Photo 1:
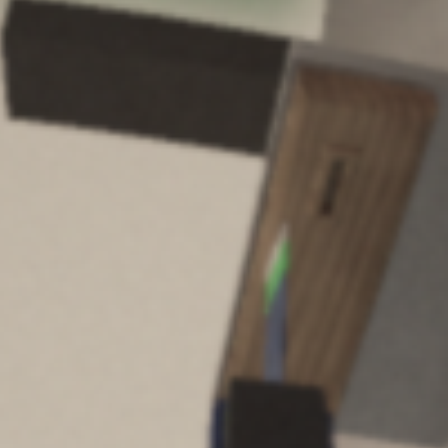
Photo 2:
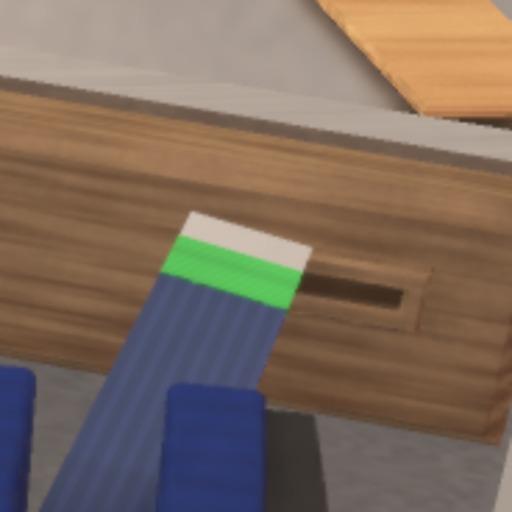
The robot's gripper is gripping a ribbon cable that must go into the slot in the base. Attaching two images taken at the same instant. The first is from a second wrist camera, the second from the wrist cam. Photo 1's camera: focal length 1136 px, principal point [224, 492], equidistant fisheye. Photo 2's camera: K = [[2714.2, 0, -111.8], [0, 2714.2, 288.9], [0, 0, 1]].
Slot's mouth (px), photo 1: [333, 188]
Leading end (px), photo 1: [278, 243]
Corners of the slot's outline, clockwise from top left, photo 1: [335, 158], [347, 160], [331, 216], [319, 214]
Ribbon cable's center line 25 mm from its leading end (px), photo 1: [274, 372]
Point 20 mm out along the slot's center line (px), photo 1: [337, 269]
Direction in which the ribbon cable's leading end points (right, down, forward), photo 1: [0.05, -0.82, 0.58]
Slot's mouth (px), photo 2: [333, 290]
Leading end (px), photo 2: [250, 233]
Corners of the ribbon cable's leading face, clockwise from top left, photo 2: [191, 211], [312, 247], [310, 256], [189, 219]
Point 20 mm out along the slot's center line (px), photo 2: [318, 421]
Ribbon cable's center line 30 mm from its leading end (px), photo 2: [159, 433]
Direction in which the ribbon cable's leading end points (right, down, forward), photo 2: [0.30, -0.43, 0.85]
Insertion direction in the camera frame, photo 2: [0.20, -0.45, 0.87]
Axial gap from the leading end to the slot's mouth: 6.7 mm
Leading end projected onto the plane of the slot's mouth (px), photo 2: [257, 195]
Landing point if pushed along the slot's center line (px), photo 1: [278, 217]
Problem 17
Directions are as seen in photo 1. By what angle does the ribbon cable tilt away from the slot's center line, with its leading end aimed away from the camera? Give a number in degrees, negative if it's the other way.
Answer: -6
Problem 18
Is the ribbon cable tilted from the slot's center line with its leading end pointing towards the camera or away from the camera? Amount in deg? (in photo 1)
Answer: Towards, 6°
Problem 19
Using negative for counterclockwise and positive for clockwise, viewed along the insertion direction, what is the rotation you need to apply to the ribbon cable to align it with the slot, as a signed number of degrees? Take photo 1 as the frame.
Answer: -5°
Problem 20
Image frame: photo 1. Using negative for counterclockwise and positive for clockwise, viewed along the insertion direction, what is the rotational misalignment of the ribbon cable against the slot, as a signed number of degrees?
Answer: +5°
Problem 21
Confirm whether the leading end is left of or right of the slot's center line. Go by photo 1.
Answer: Left
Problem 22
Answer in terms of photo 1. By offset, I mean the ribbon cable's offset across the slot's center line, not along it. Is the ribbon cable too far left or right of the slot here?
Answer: left
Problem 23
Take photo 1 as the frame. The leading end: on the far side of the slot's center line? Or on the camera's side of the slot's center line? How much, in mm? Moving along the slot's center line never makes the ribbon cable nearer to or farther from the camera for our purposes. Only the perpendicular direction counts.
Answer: Far side, 5.1 mm
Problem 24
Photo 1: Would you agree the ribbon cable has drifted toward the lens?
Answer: No
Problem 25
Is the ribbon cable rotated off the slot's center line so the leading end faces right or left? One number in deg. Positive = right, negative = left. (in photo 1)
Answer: 1
